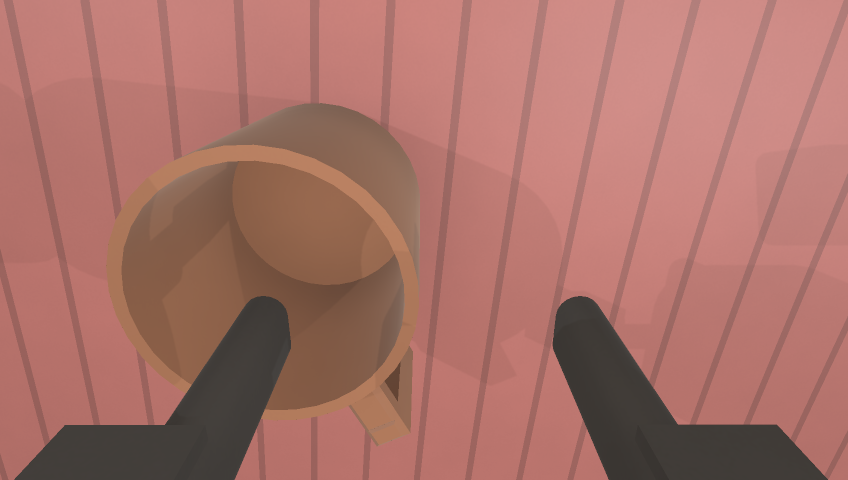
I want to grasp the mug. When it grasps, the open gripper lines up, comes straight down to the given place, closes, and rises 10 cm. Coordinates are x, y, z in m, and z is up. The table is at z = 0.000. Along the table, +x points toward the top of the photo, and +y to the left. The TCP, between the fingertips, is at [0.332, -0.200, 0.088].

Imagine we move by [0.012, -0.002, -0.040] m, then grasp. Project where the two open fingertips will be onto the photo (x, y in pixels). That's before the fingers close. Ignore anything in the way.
[326, 217] and [528, 217]

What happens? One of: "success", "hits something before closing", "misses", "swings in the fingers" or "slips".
success
